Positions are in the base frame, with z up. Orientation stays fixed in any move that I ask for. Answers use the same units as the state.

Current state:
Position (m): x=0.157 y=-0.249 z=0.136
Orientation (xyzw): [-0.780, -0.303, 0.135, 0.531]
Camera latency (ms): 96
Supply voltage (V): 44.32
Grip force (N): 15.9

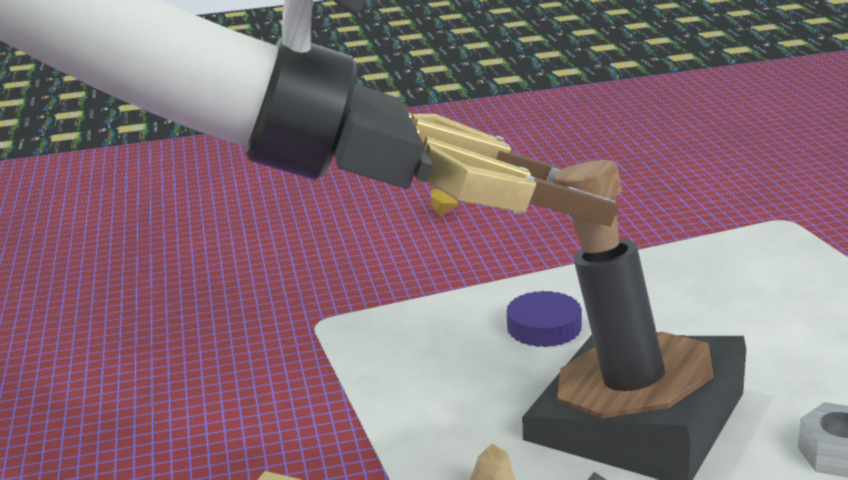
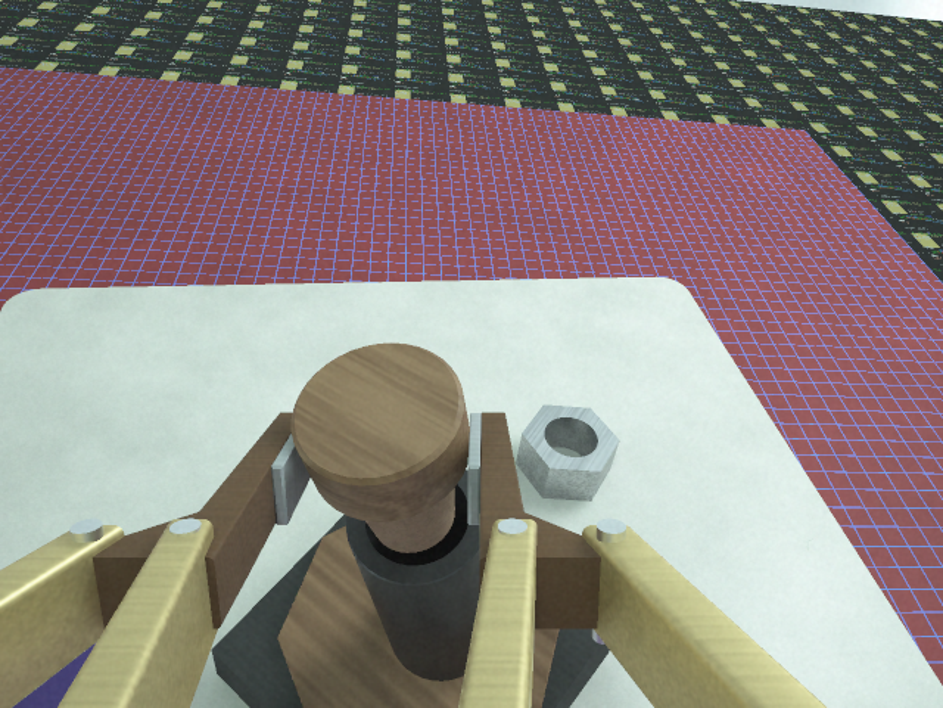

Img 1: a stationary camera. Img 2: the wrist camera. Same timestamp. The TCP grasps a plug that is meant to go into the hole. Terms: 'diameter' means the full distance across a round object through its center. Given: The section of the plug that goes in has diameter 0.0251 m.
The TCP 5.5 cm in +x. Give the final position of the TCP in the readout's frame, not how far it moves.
x=0.212 y=-0.249 z=0.136

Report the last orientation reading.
[-0.780, -0.303, 0.135, 0.531]
